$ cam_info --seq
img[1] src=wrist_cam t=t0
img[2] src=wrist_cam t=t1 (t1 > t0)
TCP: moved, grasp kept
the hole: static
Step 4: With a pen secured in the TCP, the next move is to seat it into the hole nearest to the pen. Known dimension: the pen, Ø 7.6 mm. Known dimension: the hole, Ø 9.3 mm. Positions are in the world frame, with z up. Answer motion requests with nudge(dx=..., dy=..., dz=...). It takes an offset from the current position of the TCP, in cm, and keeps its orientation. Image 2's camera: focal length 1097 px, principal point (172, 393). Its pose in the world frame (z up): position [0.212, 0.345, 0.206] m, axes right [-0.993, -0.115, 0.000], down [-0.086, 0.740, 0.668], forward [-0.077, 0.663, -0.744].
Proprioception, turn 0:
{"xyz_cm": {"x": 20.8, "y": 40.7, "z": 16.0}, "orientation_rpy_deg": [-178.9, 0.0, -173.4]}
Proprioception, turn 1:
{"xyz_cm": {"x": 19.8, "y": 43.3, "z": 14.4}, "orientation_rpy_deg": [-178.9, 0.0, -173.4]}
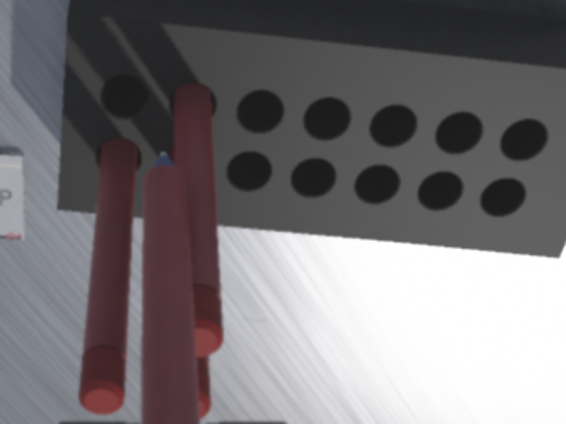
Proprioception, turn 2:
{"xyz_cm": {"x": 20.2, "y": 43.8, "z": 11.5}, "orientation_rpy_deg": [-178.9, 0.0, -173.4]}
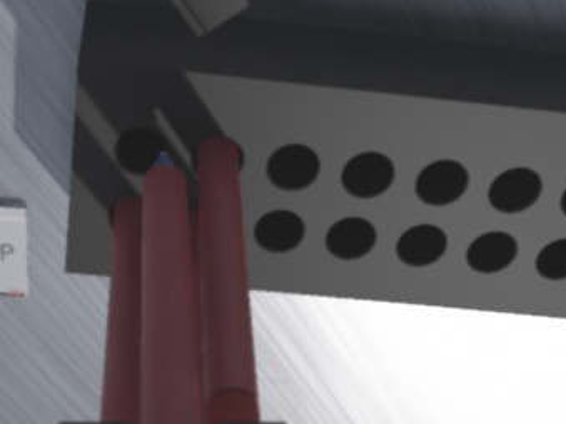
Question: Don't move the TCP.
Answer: nudge(dx=0.0, dy=0.0, dz=0.0)
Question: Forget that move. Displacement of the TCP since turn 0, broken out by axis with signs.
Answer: {"x": -0.6, "y": 3.1, "z": -4.5}
